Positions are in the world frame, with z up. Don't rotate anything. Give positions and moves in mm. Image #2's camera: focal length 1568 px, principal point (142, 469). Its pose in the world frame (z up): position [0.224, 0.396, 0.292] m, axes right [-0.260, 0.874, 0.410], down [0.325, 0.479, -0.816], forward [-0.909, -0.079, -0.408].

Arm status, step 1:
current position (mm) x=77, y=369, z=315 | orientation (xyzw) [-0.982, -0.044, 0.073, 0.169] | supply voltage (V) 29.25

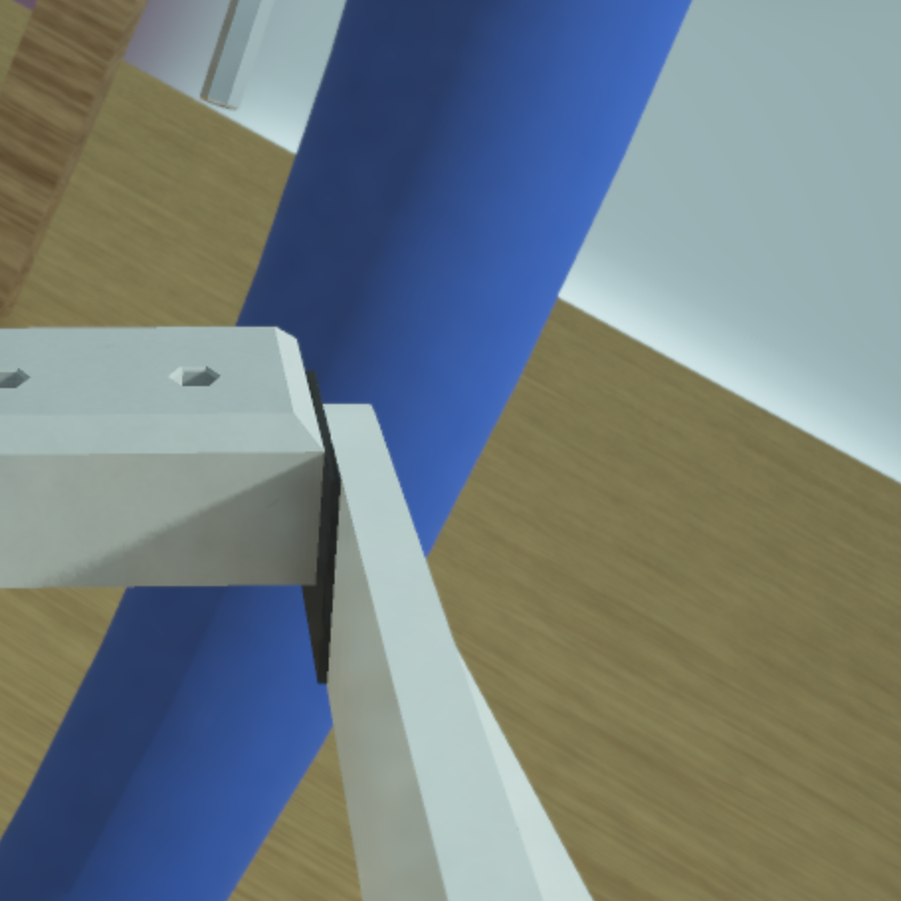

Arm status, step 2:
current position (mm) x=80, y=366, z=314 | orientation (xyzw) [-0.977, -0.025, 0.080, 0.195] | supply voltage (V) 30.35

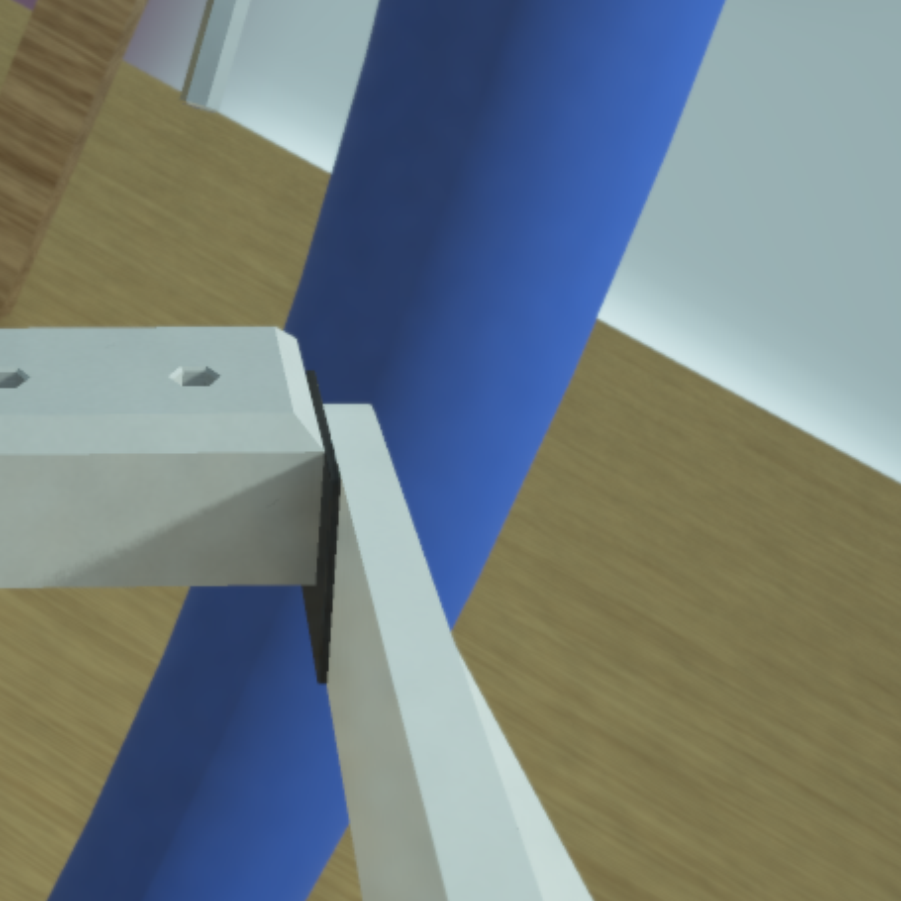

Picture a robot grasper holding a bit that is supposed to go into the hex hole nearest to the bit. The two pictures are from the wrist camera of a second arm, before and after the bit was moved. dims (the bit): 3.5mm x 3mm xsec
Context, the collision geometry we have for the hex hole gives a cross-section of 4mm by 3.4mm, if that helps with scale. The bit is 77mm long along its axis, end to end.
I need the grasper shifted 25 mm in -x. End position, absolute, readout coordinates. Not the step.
x=55, y=366, z=314
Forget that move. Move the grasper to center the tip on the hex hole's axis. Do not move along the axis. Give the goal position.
x=81, y=366, z=314
